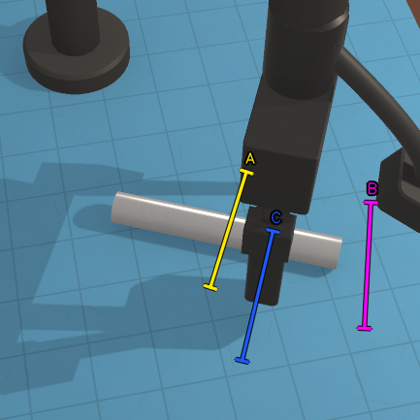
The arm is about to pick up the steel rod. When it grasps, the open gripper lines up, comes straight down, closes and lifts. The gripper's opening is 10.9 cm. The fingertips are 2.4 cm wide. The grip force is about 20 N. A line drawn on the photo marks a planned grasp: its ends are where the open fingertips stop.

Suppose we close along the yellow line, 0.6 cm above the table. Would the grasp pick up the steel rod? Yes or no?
No
